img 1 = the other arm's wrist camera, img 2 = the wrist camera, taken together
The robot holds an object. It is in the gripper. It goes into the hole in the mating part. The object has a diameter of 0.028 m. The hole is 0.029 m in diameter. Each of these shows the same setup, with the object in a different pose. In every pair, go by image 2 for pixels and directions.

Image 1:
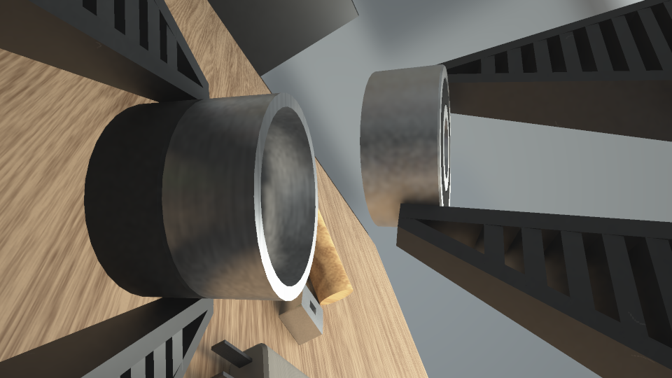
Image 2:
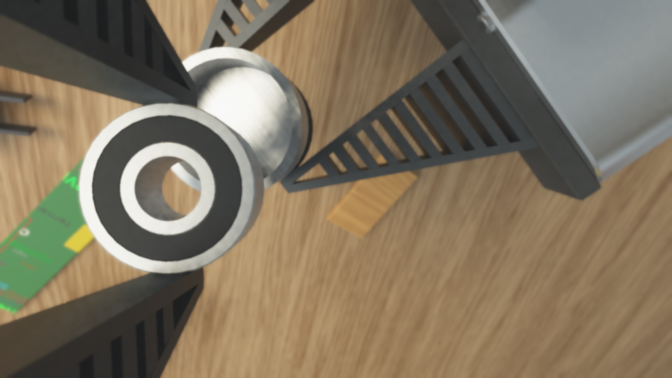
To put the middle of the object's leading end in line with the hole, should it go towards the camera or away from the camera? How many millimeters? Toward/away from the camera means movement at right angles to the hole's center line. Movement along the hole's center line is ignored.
Towards, 4.4 mm

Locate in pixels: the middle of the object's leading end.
(190, 187)

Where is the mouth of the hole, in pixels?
(227, 124)

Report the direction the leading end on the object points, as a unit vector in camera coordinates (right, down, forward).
[-0.06, -0.01, 1.00]

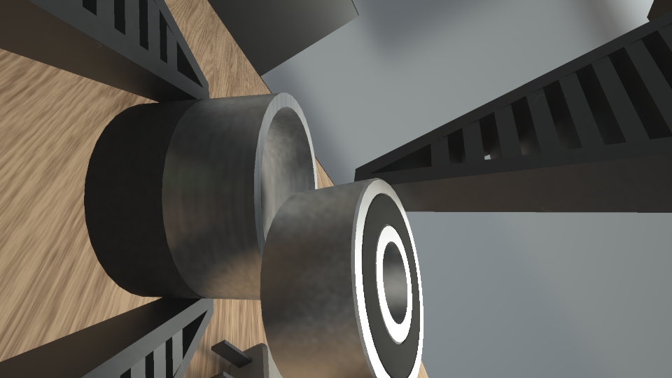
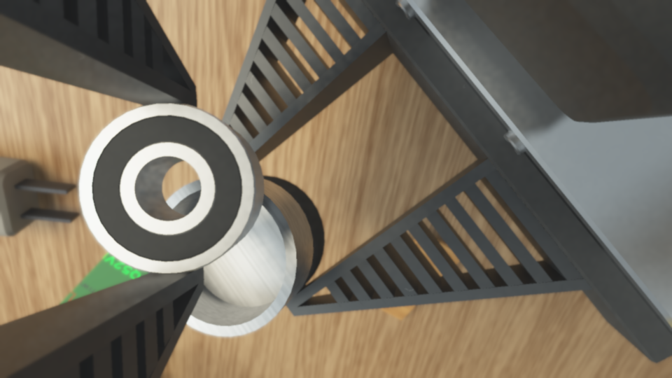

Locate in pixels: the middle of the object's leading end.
(190, 187)

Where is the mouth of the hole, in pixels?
(219, 257)

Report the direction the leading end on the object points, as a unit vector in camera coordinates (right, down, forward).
[-0.06, -0.01, 1.00]

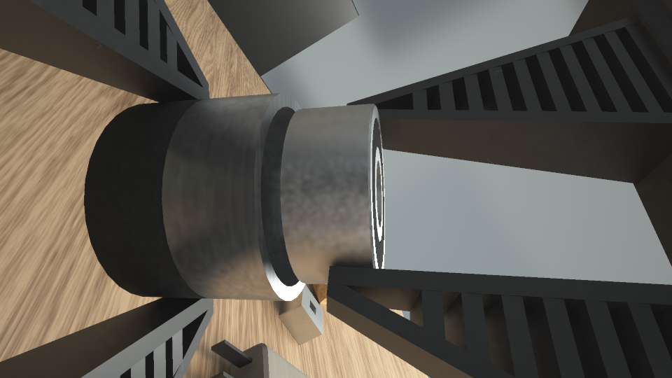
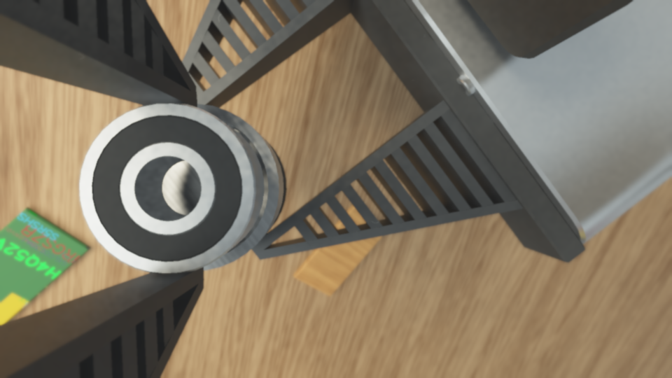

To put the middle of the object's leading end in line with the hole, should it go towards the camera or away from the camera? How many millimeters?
0.0 mm

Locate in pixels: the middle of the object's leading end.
(190, 187)

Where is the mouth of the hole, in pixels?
(194, 187)

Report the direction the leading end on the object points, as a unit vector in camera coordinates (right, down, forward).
[-0.06, -0.01, 1.00]

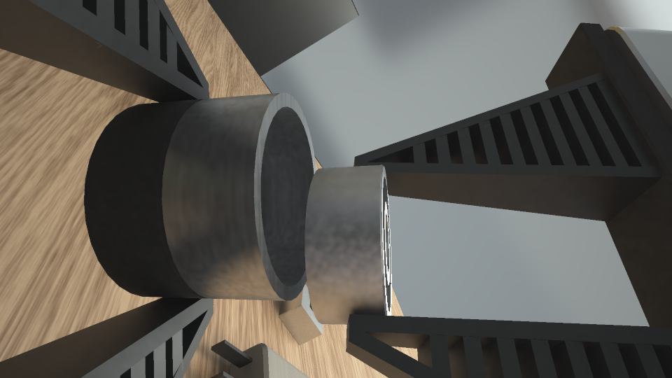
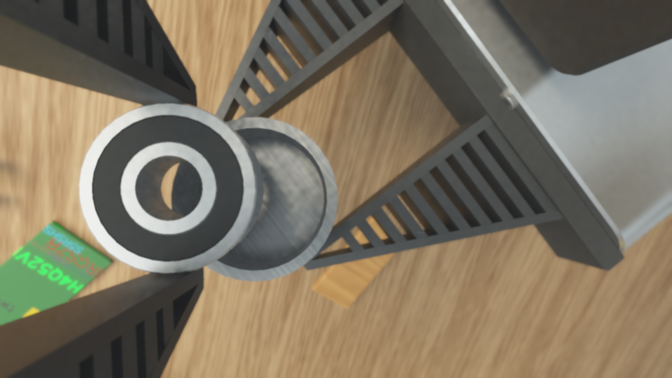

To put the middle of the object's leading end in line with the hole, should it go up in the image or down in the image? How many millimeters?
Down, 2.0 mm

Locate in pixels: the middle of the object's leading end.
(190, 188)

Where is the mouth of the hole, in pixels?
(255, 198)

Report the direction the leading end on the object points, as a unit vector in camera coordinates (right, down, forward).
[-0.09, 0.01, 1.00]

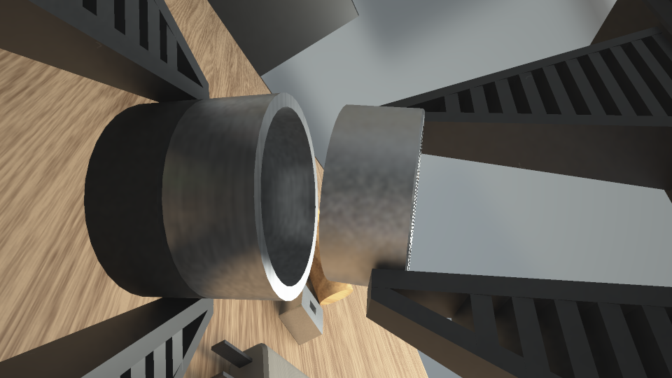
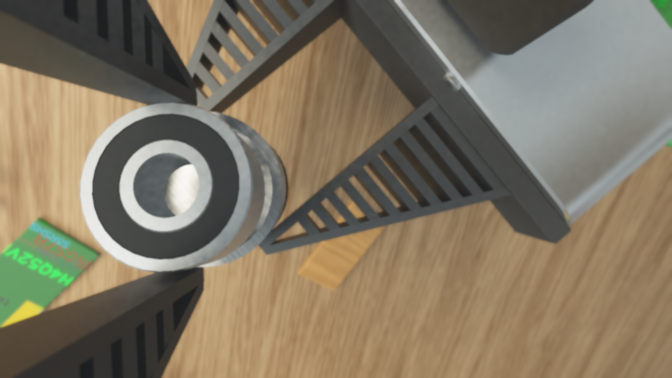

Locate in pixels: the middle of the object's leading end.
(192, 192)

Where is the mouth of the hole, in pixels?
(203, 189)

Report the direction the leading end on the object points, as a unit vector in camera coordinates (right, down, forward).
[-0.01, 0.11, 0.99]

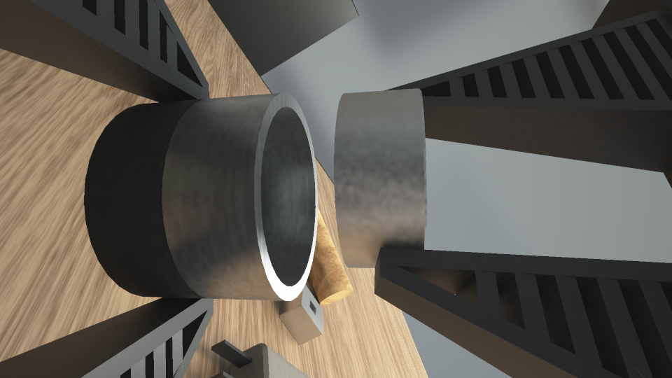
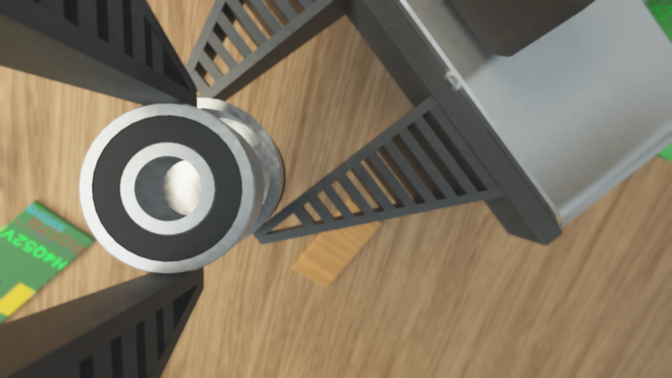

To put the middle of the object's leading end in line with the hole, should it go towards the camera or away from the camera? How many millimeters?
Away, 0.4 mm

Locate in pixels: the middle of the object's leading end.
(190, 187)

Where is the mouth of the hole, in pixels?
(202, 175)

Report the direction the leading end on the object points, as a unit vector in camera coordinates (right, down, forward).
[-0.06, -0.01, 1.00]
